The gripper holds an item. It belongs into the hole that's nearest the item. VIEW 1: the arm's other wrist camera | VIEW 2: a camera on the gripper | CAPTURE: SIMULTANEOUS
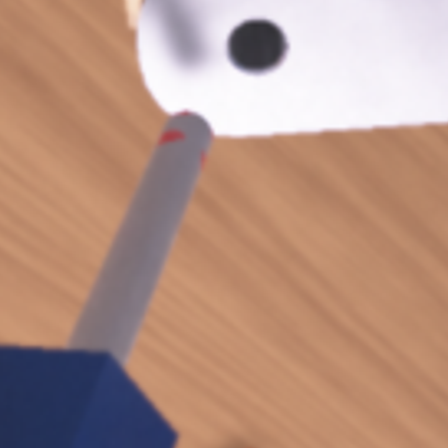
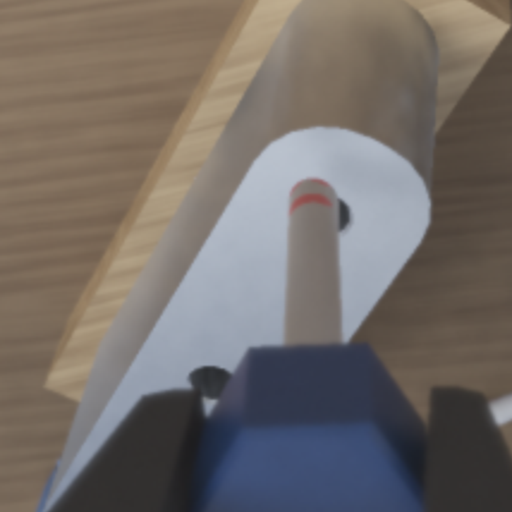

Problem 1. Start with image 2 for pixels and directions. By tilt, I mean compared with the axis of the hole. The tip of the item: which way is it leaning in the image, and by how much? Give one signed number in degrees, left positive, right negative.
4°
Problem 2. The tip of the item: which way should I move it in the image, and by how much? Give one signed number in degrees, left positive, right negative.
-4°
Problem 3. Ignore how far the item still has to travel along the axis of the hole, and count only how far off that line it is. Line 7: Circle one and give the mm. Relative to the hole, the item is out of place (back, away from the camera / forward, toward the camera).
Forward, toward the camera, 7.0 mm
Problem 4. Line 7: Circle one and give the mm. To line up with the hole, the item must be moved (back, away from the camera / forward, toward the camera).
Back, away from the camera, 7.0 mm
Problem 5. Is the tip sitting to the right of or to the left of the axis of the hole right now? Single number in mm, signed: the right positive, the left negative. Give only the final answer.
-1.3
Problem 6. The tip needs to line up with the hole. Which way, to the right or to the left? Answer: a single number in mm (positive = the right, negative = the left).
1.3
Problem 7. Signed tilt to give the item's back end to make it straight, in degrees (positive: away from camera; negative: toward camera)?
+11°
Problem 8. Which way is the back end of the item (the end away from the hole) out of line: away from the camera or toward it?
Toward it
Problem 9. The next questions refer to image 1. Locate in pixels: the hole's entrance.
(257, 47)
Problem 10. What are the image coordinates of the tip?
(189, 132)
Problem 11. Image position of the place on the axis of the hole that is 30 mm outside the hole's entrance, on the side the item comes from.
(268, 247)
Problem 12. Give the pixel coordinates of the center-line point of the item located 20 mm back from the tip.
(130, 271)
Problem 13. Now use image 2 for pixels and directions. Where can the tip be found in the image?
(313, 200)
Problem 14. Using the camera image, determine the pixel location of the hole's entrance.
(324, 217)
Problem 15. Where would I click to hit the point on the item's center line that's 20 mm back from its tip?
(313, 307)
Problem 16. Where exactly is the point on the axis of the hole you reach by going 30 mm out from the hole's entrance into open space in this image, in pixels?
(289, 432)
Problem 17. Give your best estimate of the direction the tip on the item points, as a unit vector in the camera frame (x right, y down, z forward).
[-0.13, -0.50, 0.86]
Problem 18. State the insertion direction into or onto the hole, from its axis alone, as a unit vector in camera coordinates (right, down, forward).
[-0.01, -0.65, 0.76]
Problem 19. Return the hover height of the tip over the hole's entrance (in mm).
7.5
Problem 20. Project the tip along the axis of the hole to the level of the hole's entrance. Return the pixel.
(321, 155)
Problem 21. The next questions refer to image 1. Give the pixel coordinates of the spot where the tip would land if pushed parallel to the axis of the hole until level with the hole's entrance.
(190, 88)
